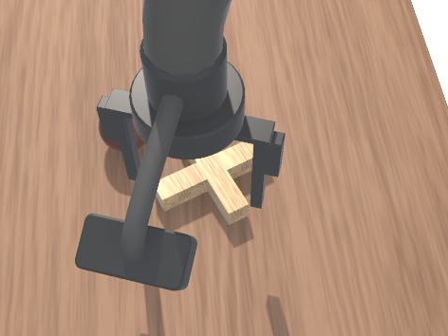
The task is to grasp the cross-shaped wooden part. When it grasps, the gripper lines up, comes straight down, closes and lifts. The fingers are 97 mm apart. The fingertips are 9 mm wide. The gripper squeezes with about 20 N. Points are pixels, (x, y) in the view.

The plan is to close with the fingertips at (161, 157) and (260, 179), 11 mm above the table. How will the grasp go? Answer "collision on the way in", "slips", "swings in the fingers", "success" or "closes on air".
success
